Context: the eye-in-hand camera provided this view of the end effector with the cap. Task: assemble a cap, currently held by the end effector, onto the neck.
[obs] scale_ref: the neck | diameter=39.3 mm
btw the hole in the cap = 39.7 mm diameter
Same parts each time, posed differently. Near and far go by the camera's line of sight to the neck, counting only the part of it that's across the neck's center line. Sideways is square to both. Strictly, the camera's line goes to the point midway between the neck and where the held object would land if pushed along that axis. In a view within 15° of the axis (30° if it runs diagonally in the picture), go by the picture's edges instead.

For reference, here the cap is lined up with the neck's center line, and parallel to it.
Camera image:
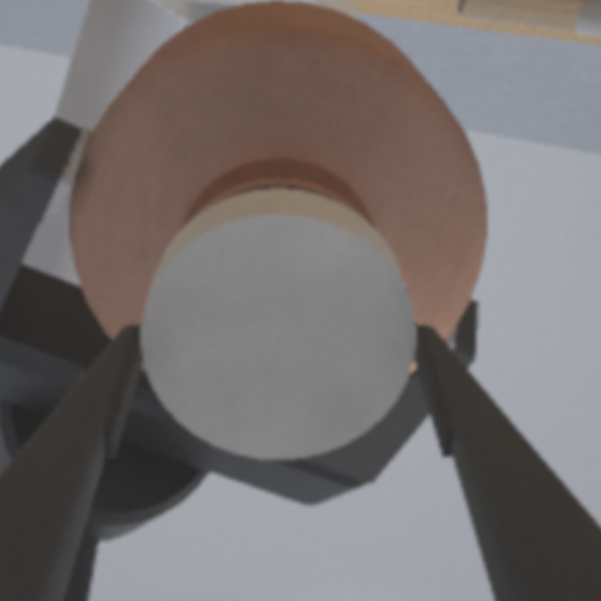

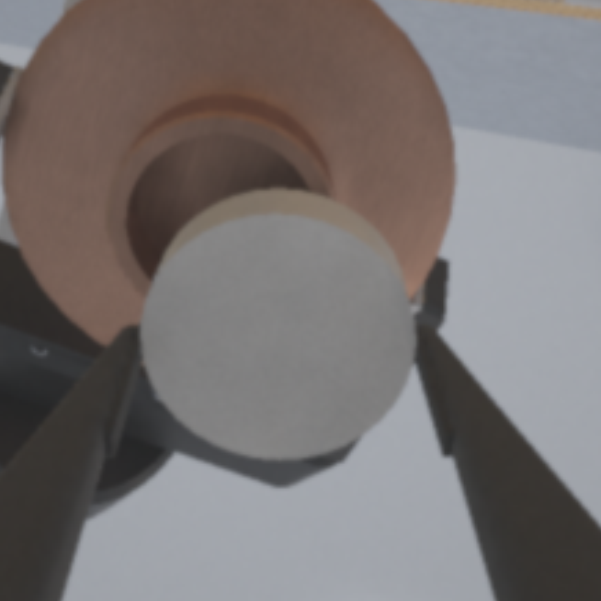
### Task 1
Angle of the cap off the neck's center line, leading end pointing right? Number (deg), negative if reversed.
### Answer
2
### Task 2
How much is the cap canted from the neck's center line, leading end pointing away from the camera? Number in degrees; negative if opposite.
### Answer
0
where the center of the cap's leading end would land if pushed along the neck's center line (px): (280, 304)
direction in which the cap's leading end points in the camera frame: [0.04, -0.31, 0.95]
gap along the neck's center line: 1 mm

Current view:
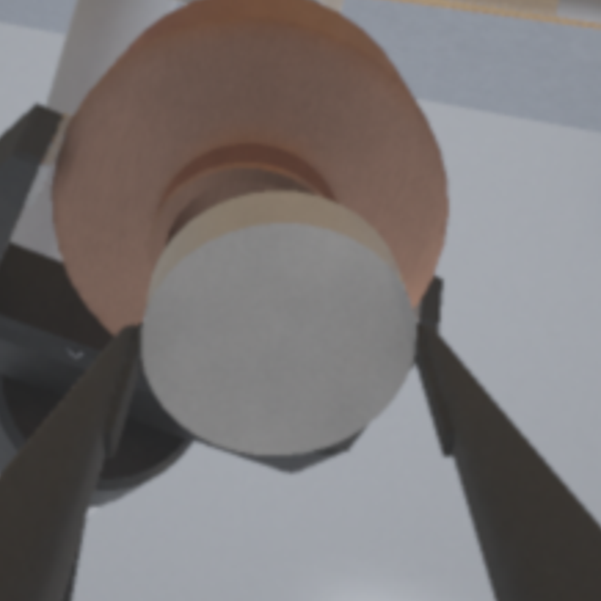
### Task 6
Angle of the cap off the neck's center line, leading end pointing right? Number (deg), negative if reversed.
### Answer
-3
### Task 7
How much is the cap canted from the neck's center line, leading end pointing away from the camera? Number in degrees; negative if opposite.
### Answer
-3
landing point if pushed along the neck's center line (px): (276, 253)
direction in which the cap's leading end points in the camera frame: [-0.05, -0.39, 0.92]
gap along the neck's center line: 21 mm

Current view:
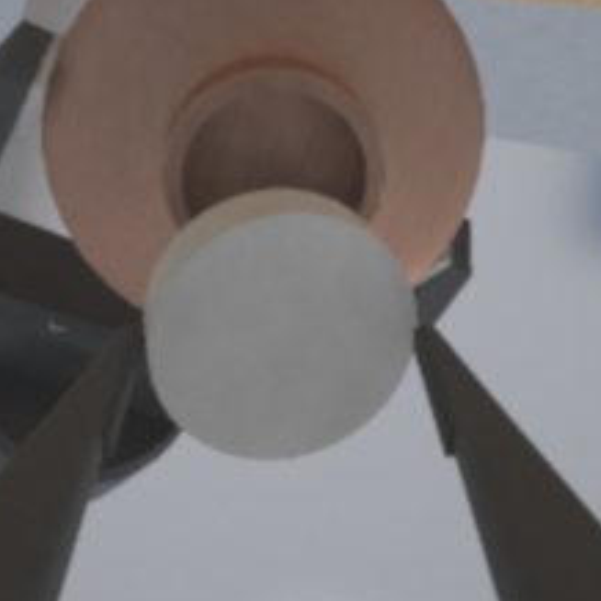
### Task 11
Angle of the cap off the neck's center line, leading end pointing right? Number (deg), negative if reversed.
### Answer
-8
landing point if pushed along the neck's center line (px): (269, 289)
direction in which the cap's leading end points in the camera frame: [-0.21, -0.30, 0.93]
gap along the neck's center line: 7 mm

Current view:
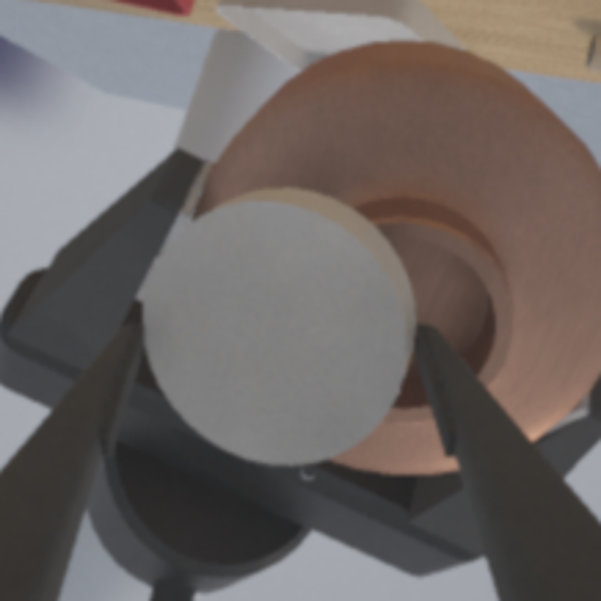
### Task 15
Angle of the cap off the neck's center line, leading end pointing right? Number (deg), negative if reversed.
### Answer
9
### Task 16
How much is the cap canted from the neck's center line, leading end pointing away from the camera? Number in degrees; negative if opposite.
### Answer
4
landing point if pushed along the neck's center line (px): (291, 303)
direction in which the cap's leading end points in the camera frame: [0.28, -0.16, 0.95]
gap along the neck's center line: 4 mm

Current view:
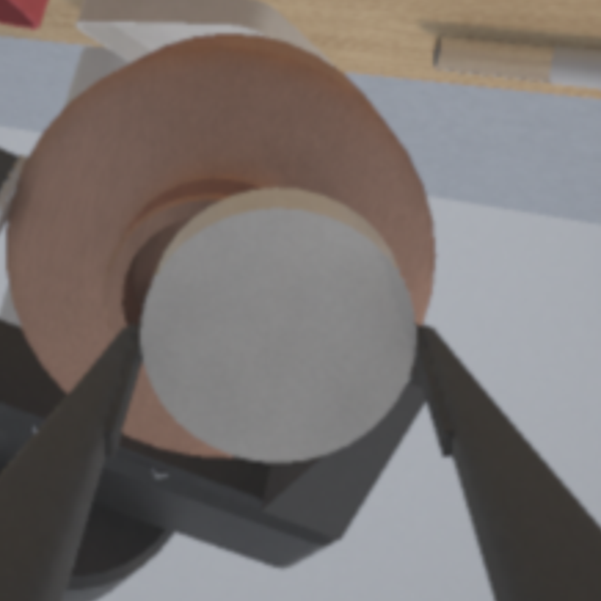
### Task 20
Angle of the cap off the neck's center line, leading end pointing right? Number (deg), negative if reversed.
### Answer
-1
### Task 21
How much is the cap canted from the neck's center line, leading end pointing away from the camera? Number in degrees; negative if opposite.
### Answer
-2
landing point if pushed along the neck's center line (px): (278, 299)
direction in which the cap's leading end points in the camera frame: [-0.01, -0.25, 0.97]
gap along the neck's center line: 5 mm

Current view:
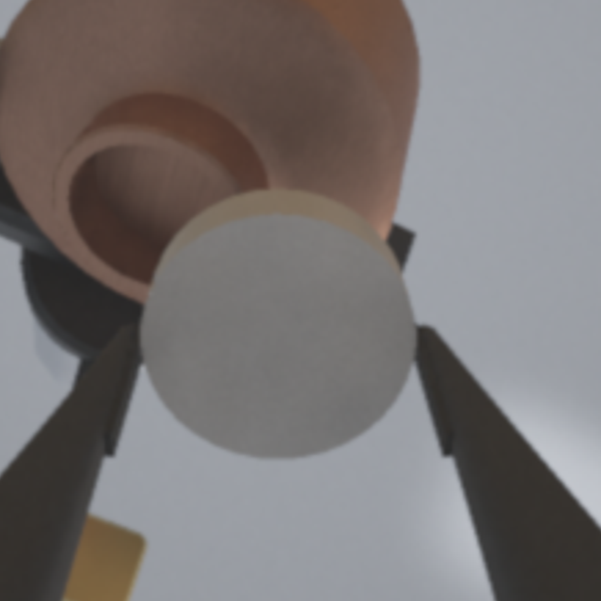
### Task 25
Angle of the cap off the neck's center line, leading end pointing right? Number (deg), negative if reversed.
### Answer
-6
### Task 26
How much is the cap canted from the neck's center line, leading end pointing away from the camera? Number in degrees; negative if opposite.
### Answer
19
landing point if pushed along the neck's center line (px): (291, 269)
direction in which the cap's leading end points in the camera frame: [0.00, -0.31, 0.95]
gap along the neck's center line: 11 mm

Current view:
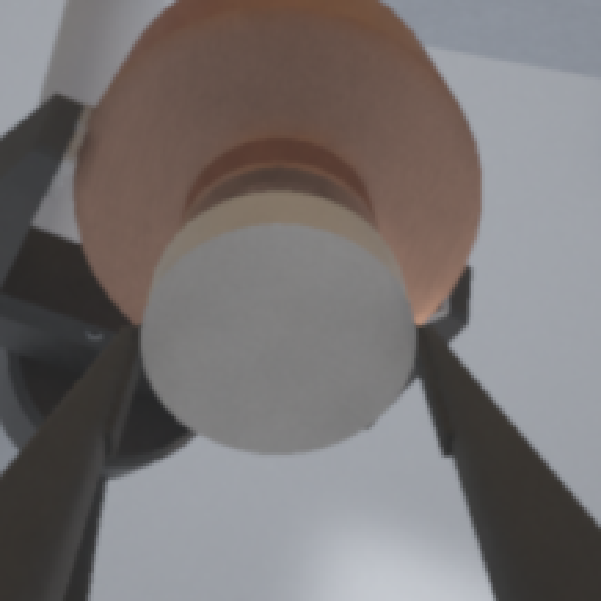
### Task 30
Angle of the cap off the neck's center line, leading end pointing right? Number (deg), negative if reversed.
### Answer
0
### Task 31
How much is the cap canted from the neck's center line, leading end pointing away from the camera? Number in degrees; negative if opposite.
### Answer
0
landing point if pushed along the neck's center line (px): (277, 257)
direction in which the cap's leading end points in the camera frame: [-0.01, -0.39, 0.92]
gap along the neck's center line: 17 mm
